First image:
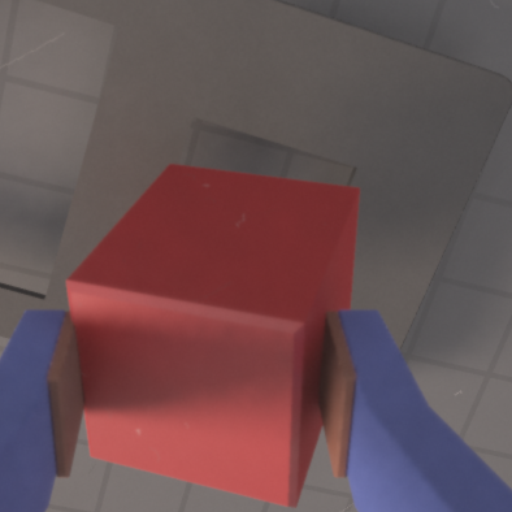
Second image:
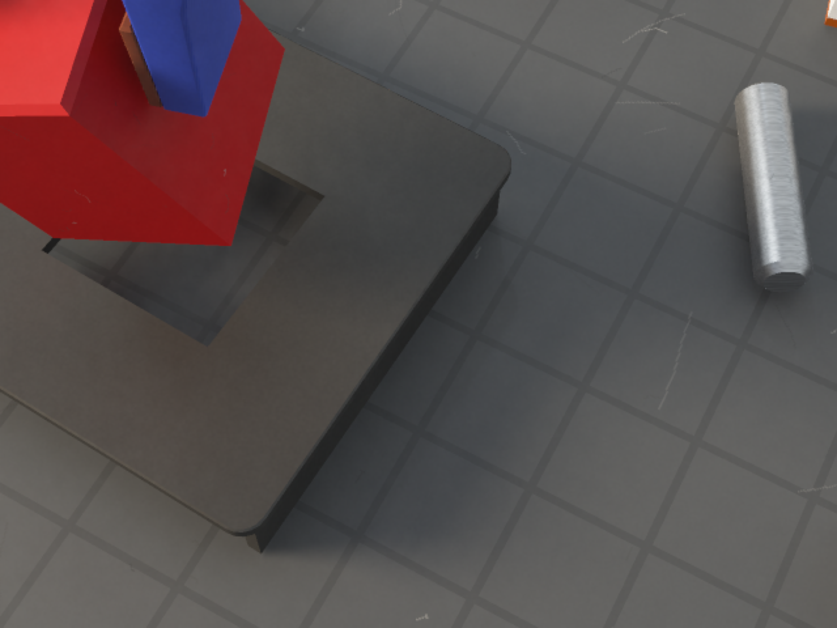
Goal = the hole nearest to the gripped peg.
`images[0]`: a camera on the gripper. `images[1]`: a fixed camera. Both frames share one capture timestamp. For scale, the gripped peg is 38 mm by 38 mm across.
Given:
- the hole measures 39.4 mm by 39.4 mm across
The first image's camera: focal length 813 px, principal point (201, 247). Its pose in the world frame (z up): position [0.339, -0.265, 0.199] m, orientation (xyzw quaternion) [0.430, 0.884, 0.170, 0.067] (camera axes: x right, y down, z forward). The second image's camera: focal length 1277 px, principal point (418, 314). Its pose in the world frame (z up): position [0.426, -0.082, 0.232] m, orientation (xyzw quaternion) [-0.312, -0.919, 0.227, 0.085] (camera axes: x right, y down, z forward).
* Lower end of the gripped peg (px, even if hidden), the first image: (262, 255)
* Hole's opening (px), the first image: (248, 221)
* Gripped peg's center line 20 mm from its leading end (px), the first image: (232, 309)
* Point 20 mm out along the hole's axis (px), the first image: (255, 252)
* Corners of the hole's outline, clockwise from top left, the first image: (193, 116), (357, 167), (298, 316), (143, 272)
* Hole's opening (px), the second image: (185, 222)
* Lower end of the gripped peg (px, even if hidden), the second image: (171, 147)
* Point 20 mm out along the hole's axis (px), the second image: (169, 164)
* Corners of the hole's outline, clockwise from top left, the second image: (164, 110), (325, 196), (207, 347), (41, 250)
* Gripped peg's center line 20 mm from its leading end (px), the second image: (106, 90)
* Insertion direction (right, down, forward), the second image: [-0.01, 0.47, 0.88]
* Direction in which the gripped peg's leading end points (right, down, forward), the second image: [0.38, 0.36, 0.85]
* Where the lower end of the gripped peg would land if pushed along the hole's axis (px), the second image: (191, 220)
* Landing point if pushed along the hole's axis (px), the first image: (252, 217)

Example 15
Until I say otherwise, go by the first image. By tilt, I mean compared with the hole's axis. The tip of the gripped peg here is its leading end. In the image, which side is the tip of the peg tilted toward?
Right

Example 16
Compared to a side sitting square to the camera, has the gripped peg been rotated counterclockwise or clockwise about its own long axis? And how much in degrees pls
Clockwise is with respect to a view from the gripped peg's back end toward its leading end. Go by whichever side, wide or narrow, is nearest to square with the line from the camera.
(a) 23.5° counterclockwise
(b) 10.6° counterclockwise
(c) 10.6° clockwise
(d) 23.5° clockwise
a

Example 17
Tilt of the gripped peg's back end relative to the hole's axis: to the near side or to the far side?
Far side

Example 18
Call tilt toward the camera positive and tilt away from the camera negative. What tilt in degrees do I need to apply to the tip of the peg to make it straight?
-4.8°

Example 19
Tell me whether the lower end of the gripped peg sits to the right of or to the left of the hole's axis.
Right

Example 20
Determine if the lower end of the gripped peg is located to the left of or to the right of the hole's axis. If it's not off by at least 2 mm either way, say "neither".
neither

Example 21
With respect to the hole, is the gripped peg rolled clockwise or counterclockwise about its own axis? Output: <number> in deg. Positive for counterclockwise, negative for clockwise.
17.8

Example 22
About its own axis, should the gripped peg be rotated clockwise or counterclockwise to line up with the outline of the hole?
Clockwise

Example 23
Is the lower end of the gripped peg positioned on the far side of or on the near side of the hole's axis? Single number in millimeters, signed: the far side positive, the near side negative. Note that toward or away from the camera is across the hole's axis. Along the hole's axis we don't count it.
-1
